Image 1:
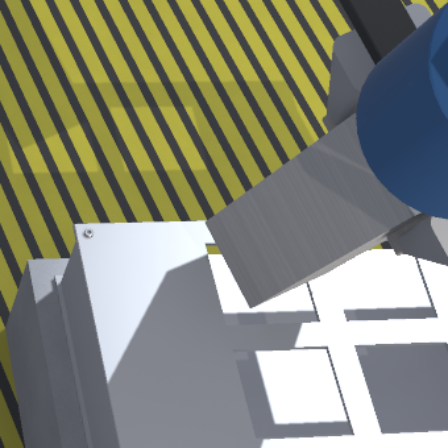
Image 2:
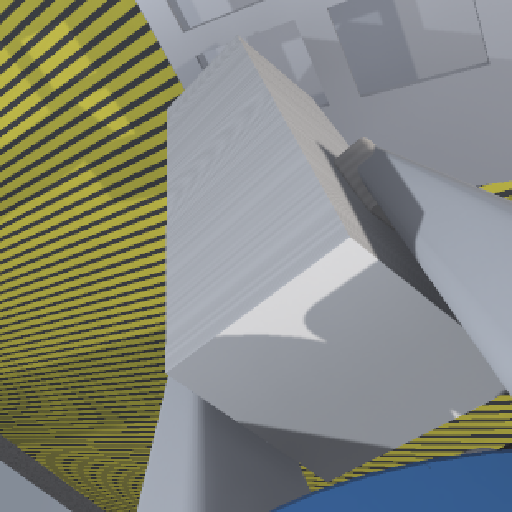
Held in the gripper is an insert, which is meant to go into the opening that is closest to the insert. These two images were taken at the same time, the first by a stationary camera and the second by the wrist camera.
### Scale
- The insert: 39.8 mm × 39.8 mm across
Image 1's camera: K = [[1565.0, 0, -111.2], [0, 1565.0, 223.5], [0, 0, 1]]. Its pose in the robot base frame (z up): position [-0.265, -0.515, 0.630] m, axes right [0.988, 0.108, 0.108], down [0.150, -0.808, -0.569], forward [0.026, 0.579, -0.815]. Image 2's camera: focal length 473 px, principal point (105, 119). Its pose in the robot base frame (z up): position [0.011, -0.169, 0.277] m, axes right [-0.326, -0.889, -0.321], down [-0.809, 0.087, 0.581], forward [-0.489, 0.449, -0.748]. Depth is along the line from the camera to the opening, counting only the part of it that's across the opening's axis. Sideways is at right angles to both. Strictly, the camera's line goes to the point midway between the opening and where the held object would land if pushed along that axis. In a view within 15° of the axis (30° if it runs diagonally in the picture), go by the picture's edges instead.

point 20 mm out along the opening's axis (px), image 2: (257, 108)
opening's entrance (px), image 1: (262, 282)
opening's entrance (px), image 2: (261, 80)
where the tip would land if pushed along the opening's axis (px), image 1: (256, 264)
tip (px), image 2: (238, 104)
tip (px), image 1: (265, 248)
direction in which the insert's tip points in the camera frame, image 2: [0.12, -0.40, 0.91]
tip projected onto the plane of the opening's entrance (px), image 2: (241, 87)
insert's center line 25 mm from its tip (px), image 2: (247, 130)
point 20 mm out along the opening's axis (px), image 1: (276, 255)
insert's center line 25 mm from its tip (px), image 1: (294, 229)
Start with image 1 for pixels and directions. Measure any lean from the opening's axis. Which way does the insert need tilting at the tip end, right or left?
Right
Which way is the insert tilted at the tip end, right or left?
Left
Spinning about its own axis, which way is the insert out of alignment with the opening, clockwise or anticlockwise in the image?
It's out anticlockwise.
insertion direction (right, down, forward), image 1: [-0.11, 0.57, 0.82]
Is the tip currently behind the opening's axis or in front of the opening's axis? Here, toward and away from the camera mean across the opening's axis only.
behind
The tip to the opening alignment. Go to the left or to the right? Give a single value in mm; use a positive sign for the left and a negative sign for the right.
-5.3
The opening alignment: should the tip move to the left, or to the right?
right
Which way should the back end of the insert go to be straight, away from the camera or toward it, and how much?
Away from the camera, 10 degrees.
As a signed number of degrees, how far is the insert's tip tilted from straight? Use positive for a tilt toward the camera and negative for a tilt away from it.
-10°
